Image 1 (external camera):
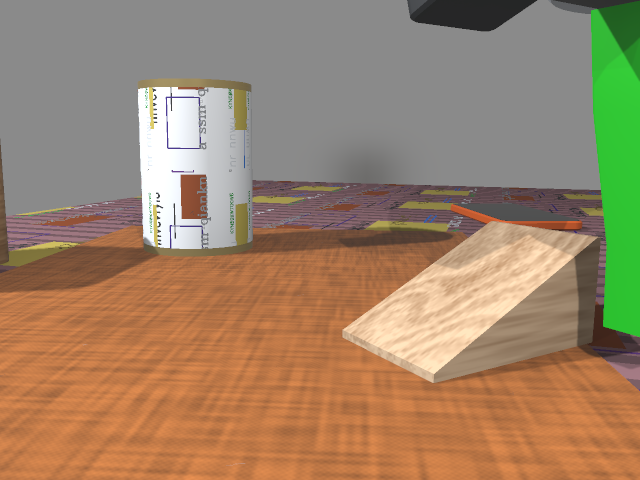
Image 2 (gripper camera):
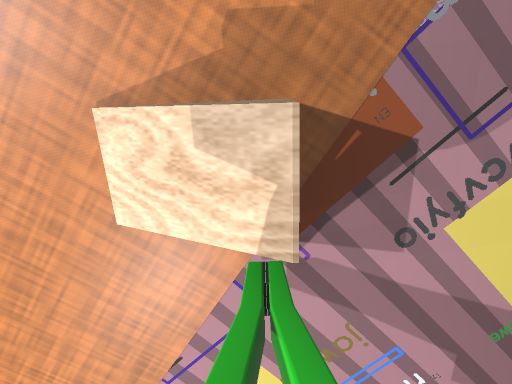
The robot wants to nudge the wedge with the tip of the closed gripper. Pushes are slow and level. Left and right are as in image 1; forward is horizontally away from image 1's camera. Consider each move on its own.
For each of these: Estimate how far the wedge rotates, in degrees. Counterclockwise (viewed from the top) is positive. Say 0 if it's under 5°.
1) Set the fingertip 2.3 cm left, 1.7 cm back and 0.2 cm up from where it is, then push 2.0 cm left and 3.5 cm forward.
-6
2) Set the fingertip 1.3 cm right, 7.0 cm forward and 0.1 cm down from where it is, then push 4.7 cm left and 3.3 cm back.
0
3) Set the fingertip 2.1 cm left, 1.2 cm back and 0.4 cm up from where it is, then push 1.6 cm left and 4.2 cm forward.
0
